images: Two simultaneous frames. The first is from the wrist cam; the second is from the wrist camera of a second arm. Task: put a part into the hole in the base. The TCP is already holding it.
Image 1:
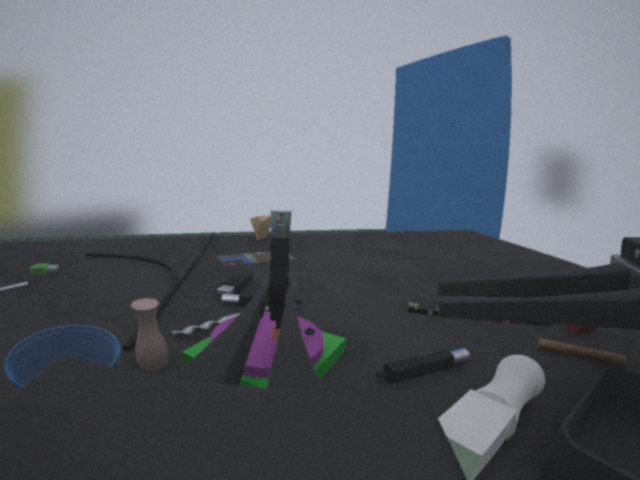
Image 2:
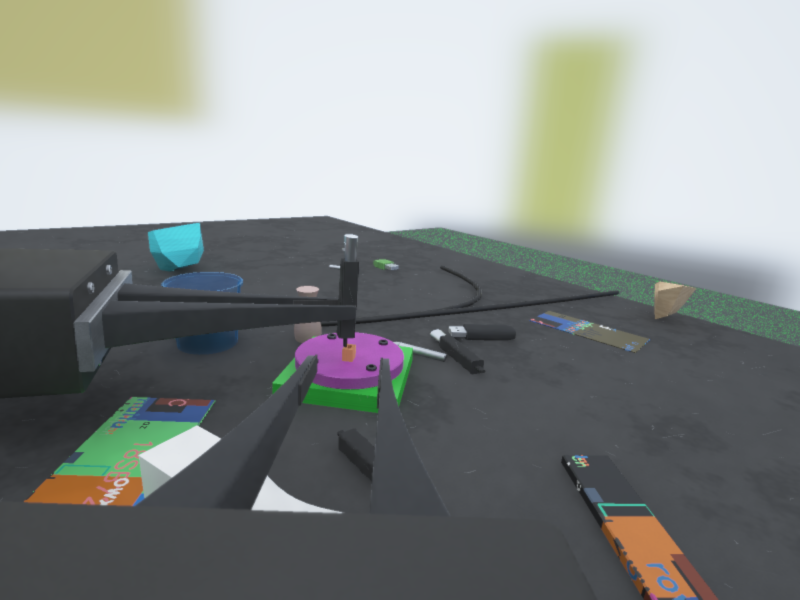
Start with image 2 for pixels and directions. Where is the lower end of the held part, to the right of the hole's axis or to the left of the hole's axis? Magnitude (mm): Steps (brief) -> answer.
Lower end at (344, 345), hole at (349, 346)
Gap along the axis ≈ 0.2 mm
Pushed straight in, it lands at (344, 346)
Its miss has a component of 4.3 px to the left
Scale that way ≈ 1.66 px/mm
Offset = 4.3 / 1.66 = 2.6 mm
=> left, 2.6 mm

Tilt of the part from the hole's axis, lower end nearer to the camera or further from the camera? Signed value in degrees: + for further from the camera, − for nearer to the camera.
-1

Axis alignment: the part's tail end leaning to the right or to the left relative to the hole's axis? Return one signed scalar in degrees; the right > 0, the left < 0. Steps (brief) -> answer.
Lower end at (344, 345)
50 mm back along its center line: (349, 265)
If it were straight, that would be at (346, 265)
The difference has a component of 2.9 px to the right
At about 1.76 px/mm, that's 2.9 / 1.76 = 1.6 mm
Its tail end leans asin(1.6 / 50) = 2° that way, so its lower end points to the left
=> 2

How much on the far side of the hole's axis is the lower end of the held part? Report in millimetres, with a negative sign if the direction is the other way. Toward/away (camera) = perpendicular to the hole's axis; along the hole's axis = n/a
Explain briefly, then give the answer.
Image 2: lower end at (344, 345), hole at (349, 346)
Image 1: lower end at (278, 328), hole at (281, 327)
Let g be the gap along the axis, d the offset away from image 2's camera, and s the offset to the right in image 2
s ≈ -2.6 mm
In image 2 it looks 0.4 mm out along the axis: 0.91 g + 0.41 d = 0.4
In image 1 it looks -1.4 mm across the axis (right is positive): -0.95 d + 0.3 s = -1.4
Solving: g = 0.1 mm, d = 0.7 mm
=> 0.7

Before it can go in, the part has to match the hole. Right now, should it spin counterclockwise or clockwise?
clockwise

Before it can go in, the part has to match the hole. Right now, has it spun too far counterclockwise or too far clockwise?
counterclockwise
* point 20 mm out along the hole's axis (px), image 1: (282, 295)
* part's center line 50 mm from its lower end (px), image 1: (280, 242)
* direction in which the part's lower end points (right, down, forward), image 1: [-0.05, 0.98, 0.19]
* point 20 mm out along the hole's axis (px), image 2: (350, 315)
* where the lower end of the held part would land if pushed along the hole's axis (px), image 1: (278, 328)
